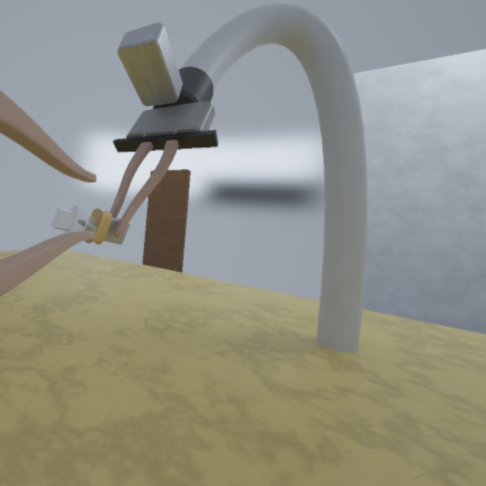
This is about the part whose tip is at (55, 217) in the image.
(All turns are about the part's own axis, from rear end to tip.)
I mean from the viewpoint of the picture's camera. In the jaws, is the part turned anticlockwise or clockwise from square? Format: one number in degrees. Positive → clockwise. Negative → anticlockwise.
15
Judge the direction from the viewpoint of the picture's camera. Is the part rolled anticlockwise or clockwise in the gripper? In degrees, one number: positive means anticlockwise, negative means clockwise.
-15
